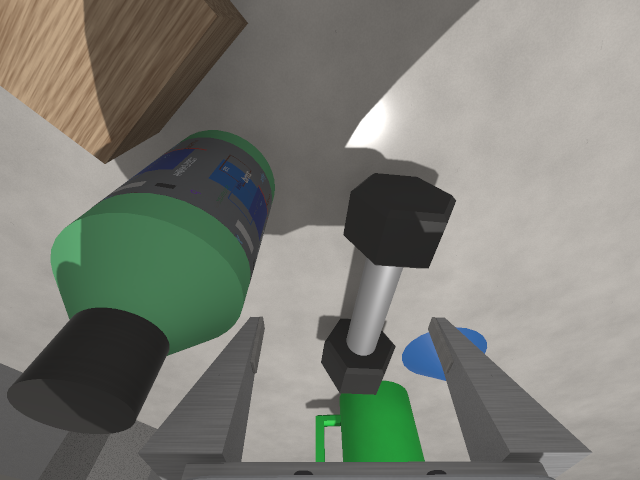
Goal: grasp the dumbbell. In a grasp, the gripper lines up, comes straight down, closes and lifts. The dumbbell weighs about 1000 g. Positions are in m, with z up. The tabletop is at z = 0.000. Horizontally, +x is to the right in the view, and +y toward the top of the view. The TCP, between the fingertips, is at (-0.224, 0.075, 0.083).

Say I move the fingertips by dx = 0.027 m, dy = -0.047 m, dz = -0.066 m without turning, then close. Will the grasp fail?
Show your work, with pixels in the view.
Open fingertips: (322, 291) and (423, 291)
Their height above the table: 0.018 m
Way in: clear.
The fingers overlap it by 0.020 m from their tips.
Width at the pads: 0.024 m
Once gripped, the pads press on it about 5° from head-on.
Weight: about 1000 g
Center of mass: (373, 299), 0.001 m horizontally from the middle of where it's gripped
The pads can hold that.
Answer: No
